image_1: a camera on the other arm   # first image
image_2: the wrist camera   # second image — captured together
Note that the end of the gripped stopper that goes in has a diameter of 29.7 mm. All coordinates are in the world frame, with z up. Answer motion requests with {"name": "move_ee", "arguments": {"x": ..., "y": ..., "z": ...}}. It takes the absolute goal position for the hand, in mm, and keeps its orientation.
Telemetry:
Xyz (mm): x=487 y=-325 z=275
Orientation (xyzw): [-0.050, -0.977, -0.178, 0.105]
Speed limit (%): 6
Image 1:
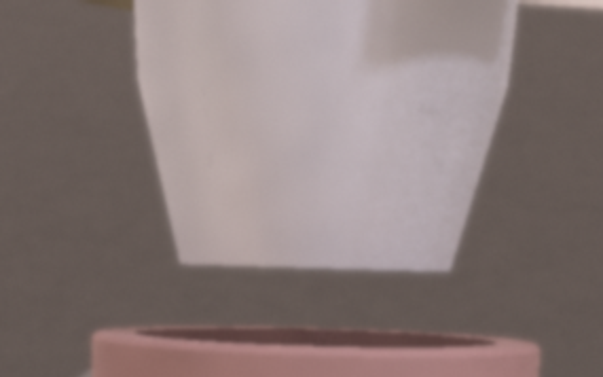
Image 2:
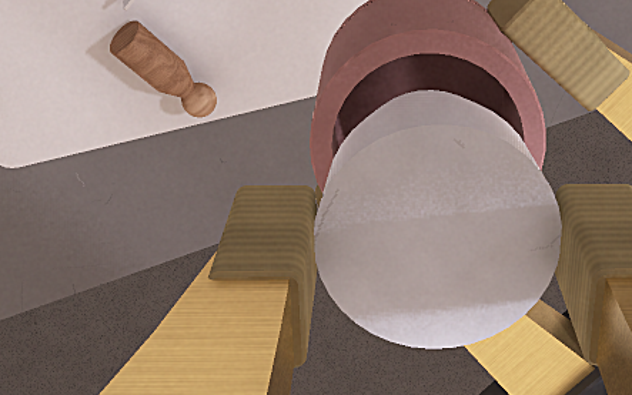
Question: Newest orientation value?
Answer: [-0.050, -0.977, -0.178, 0.105]
